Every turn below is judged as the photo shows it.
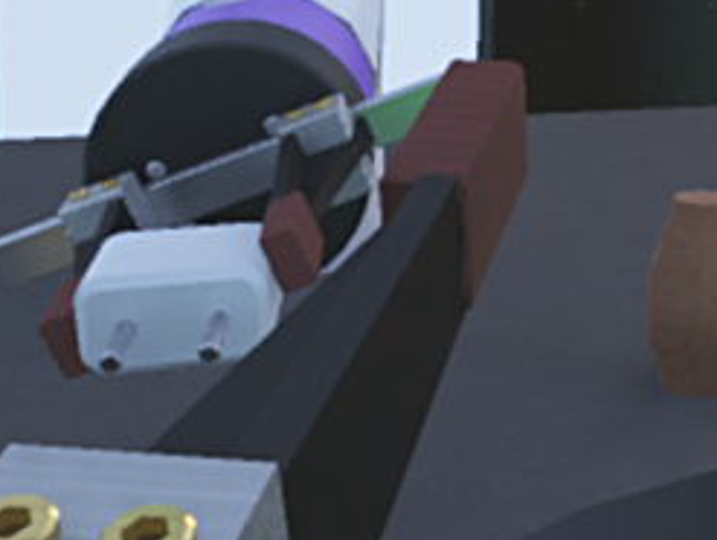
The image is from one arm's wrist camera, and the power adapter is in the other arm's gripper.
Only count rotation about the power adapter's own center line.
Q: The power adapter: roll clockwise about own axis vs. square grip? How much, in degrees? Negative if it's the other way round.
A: 18

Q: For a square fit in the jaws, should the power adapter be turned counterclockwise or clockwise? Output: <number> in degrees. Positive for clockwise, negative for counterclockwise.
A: -18
